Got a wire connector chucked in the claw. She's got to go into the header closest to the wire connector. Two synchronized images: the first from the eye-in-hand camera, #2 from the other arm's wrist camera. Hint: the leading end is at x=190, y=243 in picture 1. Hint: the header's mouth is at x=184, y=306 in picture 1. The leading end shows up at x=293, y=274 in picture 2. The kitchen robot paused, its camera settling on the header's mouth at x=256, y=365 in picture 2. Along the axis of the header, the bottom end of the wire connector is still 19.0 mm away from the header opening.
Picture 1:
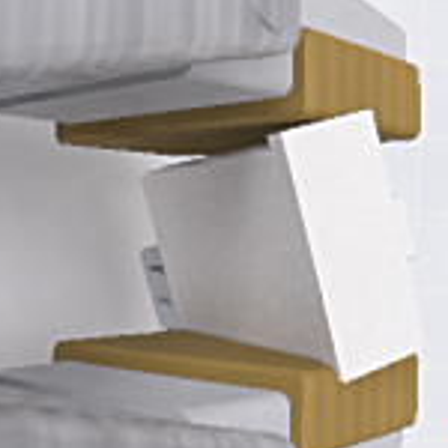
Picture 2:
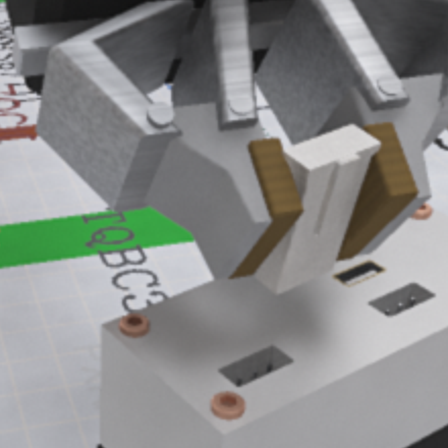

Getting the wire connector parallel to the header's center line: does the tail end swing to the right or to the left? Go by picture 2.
left
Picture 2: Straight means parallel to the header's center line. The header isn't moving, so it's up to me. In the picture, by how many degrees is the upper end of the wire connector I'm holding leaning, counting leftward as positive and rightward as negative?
-5°
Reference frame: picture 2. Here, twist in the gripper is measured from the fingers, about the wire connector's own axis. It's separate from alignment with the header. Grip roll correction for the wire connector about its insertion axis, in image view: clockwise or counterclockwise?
clockwise
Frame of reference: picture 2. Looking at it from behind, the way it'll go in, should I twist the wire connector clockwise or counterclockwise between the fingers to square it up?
clockwise
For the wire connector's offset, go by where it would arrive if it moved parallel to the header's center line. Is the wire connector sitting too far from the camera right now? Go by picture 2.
Yes
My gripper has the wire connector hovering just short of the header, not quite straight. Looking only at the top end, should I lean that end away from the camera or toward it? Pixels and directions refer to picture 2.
Away from the camera.
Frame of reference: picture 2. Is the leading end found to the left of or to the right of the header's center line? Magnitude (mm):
right, 4.3 mm
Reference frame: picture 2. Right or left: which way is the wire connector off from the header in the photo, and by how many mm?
Right, 4.3 mm
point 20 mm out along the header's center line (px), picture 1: x=235, y=323
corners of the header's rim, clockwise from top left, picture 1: x=138, y=250, x=194, y=233, x=229, y=360, x=174, y=379
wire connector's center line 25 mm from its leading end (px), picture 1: x=323, y=244
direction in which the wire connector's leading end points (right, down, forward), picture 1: [-0.41, 0.00, 0.91]
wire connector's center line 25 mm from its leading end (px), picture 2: x=325, y=168
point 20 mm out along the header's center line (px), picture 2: x=269, y=287
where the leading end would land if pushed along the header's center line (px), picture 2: x=280, y=347
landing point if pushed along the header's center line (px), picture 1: x=148, y=240
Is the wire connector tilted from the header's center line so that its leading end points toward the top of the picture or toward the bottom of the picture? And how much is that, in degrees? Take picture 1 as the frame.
down, 1°
